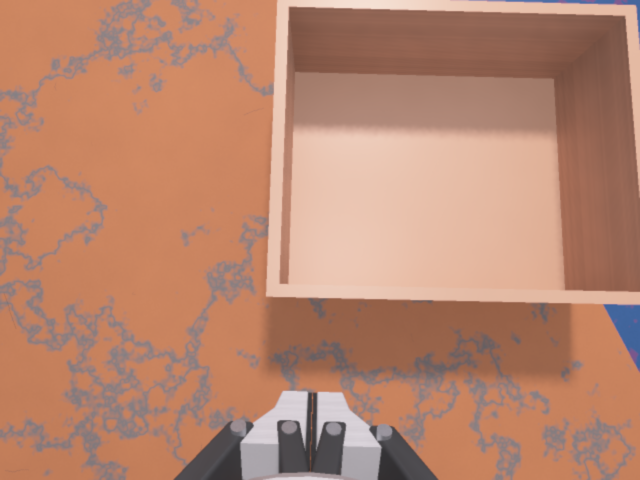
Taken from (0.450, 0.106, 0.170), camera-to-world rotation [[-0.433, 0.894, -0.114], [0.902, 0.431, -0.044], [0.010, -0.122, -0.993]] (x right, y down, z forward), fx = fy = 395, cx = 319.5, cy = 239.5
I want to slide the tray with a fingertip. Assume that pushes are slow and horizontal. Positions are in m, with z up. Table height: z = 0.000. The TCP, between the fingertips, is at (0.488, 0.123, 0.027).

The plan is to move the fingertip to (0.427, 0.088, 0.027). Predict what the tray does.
It slides, and turns clockwise by about 20° (seen from above).

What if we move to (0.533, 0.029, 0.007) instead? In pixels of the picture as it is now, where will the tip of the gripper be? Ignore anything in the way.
(48, 393)

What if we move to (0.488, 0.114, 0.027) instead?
(288, 397)

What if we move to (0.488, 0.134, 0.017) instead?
(339, 414)

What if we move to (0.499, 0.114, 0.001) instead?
(281, 404)

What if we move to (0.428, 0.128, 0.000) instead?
(382, 264)
